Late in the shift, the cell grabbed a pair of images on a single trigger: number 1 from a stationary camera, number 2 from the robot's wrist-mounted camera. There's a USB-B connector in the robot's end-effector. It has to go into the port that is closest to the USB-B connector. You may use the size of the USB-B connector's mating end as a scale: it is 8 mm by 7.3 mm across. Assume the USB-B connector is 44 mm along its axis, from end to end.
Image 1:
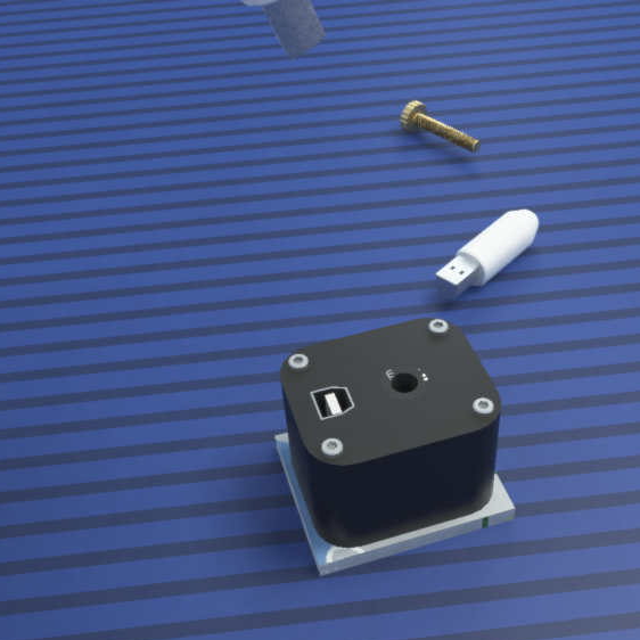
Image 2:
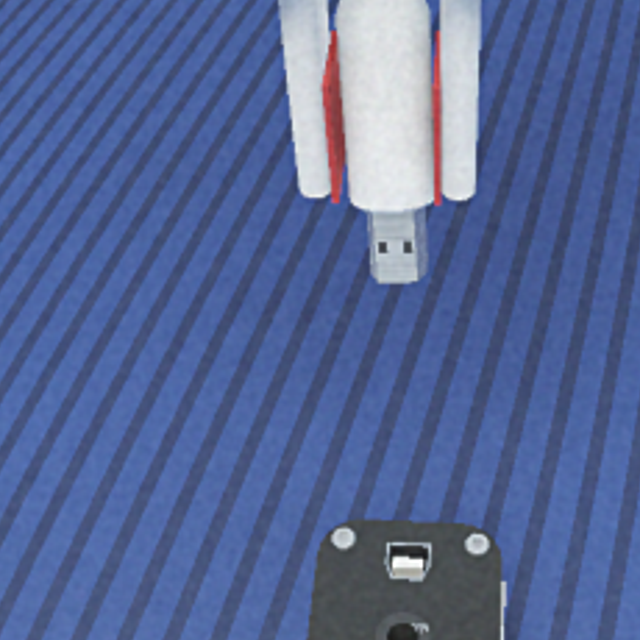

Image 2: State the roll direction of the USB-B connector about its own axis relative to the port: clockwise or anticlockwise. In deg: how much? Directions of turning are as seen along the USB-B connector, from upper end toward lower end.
anticlockwise, 1°

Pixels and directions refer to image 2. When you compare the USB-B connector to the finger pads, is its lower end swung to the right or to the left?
right

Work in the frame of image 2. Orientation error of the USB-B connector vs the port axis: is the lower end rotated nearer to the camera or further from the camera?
nearer

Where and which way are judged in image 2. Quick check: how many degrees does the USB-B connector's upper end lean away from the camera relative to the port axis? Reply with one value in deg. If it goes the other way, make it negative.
+20

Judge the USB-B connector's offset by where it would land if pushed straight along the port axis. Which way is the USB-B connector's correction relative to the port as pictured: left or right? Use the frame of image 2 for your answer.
Left

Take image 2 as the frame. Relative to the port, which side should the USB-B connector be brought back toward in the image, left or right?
Left

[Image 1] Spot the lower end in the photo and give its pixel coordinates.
(302, 39)

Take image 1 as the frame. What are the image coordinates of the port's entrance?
(333, 401)

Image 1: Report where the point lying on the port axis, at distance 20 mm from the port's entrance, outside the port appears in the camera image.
(328, 339)

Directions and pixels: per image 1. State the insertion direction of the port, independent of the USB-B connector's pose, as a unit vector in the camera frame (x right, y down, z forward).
[0.04, 0.72, 0.69]

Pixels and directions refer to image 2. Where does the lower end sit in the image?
(399, 271)

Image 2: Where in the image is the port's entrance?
(407, 561)

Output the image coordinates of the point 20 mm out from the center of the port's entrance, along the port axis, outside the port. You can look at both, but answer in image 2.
(405, 514)

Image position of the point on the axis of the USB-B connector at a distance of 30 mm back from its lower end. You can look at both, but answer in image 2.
(386, 72)

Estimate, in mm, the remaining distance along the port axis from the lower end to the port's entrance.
90.4 mm

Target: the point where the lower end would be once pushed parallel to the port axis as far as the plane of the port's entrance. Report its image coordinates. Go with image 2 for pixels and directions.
(413, 561)

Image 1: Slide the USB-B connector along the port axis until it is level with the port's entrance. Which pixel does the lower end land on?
(332, 398)

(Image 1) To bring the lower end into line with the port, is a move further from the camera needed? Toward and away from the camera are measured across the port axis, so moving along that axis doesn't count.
no
